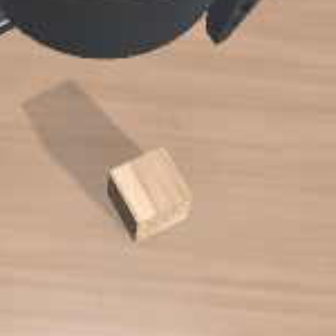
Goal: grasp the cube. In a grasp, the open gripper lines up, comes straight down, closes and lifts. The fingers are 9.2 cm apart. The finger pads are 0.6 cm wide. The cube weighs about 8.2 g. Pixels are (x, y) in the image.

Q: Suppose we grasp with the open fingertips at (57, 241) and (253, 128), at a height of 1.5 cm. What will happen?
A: It's held firmly, and lifts cleanly.
